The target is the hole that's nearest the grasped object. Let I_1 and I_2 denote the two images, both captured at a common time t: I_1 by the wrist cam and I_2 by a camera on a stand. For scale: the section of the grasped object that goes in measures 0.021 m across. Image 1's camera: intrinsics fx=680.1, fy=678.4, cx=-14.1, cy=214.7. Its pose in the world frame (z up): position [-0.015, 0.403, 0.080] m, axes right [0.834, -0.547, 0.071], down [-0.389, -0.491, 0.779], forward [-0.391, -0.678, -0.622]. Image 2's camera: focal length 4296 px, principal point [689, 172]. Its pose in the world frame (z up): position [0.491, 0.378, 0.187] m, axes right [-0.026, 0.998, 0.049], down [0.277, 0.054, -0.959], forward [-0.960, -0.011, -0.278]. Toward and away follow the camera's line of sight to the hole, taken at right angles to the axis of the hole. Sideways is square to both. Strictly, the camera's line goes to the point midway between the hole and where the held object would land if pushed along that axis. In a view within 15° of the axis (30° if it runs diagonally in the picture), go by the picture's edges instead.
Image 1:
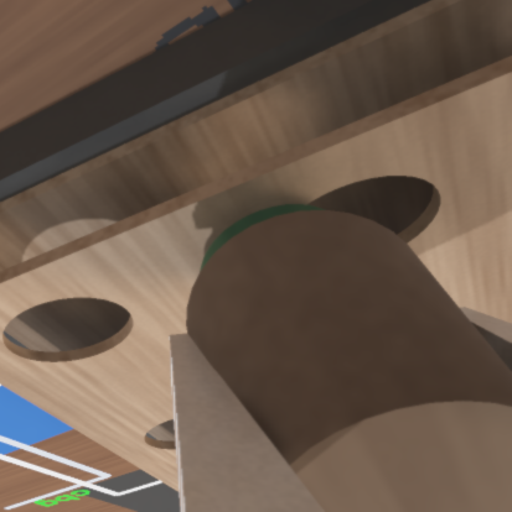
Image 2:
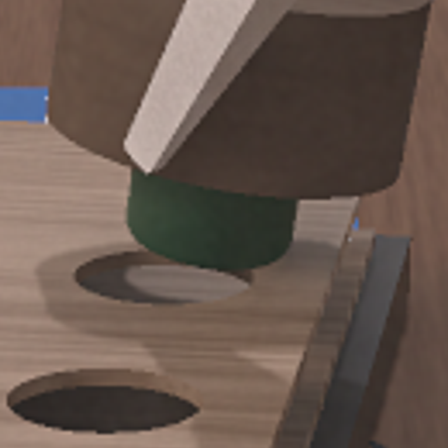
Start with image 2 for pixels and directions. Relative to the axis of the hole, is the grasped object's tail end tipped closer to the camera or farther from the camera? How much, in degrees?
8° closer
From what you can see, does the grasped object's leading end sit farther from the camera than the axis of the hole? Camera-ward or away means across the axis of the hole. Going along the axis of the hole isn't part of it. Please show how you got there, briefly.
Image 2: leading end at [207, 234], hole at [164, 276]
Image 1: leading end at [270, 257], hole at [355, 227]
Let g be the gap along the axis, d the offset away from image 2's camera, and s the offset to the right in image 2
s ≈ 5.2 mm
In image 2 it looks 5.3 mm out along the axis: 0.95 g + 0.31 d = 5.3
In image 1 it looks -11.5 mm across the axis (right is positive): -1.0 d - 0.08 s = -11.5
Solving: g = 2.0 mm, d = 11.1 mm
So: yes
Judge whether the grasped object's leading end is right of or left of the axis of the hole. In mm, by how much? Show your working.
Leading end at [207, 234], hole at [164, 276]
Gap along the axis ≈ 2.0 mm
Pushed straight in, it lands at [207, 249]
Its miss has a component of 42.5 px right
Scale that way ≈ 8.13 px/mm
Offset = 42.5 / 8.13 = 5.2 mm
So: 5.2 mm right
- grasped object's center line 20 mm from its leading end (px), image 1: [336, 372]
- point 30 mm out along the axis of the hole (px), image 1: [463, 435]
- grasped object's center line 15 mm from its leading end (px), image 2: [225, 125]
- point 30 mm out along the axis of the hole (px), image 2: [168, 39]
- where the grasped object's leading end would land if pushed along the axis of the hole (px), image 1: [265, 246]
